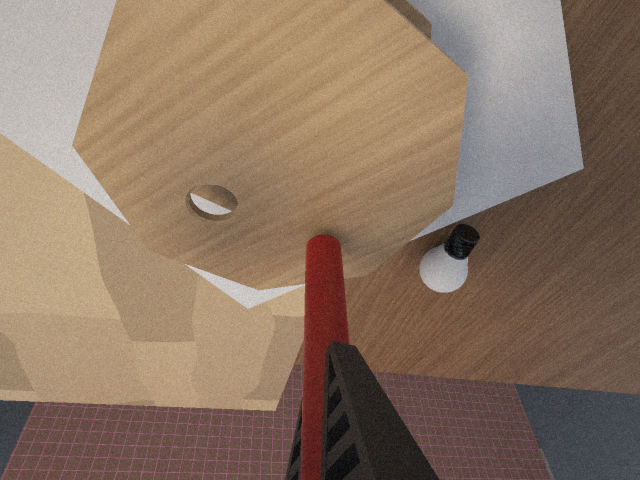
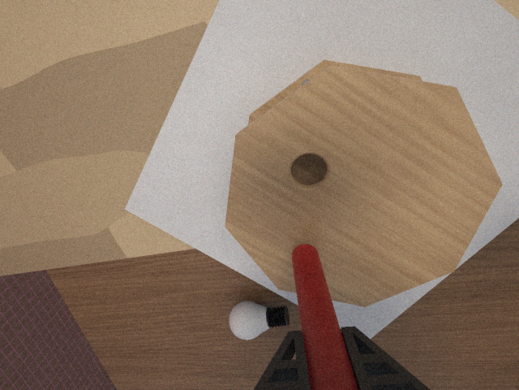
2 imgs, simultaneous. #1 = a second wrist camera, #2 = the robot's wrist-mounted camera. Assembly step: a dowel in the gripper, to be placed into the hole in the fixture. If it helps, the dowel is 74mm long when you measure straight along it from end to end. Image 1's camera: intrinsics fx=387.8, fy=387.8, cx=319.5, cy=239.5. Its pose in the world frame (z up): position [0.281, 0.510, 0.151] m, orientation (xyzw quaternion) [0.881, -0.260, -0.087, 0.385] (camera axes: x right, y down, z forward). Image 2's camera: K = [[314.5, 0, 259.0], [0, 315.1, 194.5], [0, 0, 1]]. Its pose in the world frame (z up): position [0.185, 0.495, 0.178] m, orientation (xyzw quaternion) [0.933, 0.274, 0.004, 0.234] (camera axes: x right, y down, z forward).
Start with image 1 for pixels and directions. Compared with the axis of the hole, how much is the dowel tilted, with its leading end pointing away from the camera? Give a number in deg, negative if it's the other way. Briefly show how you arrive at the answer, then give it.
If it were straight, the dowel would be seen about 48° from end-on
It's seen about 40° from end-on
Its back end leans 48 - 40 = 8° nearer to the camera, so its leading end points further from the camera
Answer: +8
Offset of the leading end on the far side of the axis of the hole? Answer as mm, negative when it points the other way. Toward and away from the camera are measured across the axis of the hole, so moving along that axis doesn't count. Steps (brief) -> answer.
Image 1: leading end at x=323, y=248, hole at x=213, y=205
Image 2: leading end at x=304, y=255, hole at x=309, y=172
Let g be the gap along the axis, d the offset away from image 1's camera, and s the offset to the right in image 1
s ≈ 35.9 mm
In image 1 it looks 5.9 mm out along the axis: 0.68 g + 0.72 d - 0.16 s = 5.9
In image 2 it looks -3.8 mm across the axis (right is positive): -0.98 d + 0.22 s = -3.8
Solving: g = 4.5 mm, d = 11.9 mm
Answer: +11.9
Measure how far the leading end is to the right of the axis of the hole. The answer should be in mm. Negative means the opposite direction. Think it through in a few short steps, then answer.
Leading end at x=323, y=248, hole at x=213, y=205
Gap along the axis ≈ 4.3 mm
Pushed straight in, it lands at x=322, y=239
Its miss has a component of 111.0 px to the right
Scale that way ≈ 3.09 px/mm
Offset = 111.0 / 3.09 = 35.9 mm
Answer: +35.9
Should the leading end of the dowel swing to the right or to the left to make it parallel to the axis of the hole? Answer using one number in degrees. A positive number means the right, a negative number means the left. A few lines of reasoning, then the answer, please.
Leading end at x=323, y=248
30 mm back along its center line: x=325, y=318
If it were straight, that would be at x=329, y=326
The difference has a component of 5.2 px to the left
At about 3.54 px/mm, that's 5.2 / 3.54 = 1.5 mm
Its back end leans asin(1.5 / 30) = 3° that way, so its leading end points to the right
Answer: -3
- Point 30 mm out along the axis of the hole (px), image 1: x=196, y=282
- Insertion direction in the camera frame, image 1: [-0.05, -0.72, 0.69]
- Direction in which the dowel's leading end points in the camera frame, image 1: [-0.01, -0.63, 0.78]
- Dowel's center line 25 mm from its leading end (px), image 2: x=312, y=292
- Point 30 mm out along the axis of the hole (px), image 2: x=311, y=207
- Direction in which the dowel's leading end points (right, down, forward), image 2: [0.02, -0.36, 0.93]
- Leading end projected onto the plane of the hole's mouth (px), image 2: x=304, y=250
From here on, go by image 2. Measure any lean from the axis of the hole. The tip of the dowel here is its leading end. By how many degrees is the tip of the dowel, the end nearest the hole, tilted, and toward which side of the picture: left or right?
6° to the left
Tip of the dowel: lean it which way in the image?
Right
